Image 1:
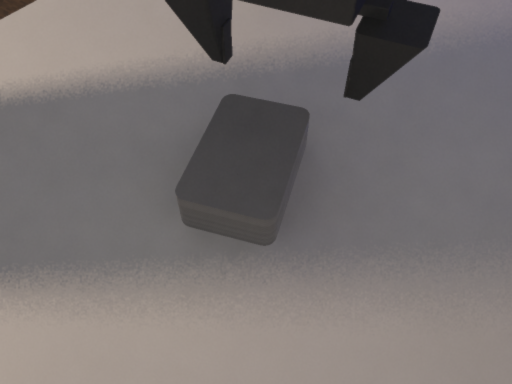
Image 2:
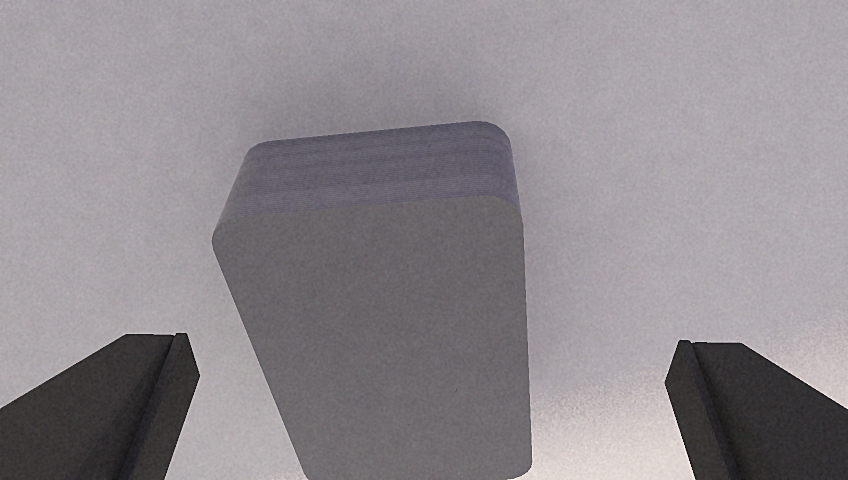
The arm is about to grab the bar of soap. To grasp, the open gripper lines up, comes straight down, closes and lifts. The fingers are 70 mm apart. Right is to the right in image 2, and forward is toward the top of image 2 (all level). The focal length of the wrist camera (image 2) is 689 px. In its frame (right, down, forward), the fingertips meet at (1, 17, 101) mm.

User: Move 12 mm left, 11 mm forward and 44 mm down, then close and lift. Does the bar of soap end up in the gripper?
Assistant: No.
